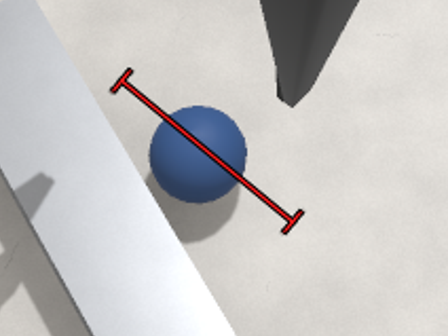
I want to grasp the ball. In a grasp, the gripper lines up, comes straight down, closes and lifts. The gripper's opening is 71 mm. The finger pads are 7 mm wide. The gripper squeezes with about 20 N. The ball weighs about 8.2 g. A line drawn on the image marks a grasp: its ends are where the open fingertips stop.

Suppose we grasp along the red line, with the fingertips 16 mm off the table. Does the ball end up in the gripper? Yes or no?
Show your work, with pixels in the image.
Open fingertips: [121, 80] and [292, 221]
Way in: clear.
The fingers overlap it by 13 mm from their tips.
Width at the pads: 28 mm
Once gripped, the pads press on it about 10° from head-on.
Weight: about 8.2 g
Center of mass: [198, 154], 2 mm horizontally from the middle of where it's gripped
The pads can hold that.
Answer: Yes
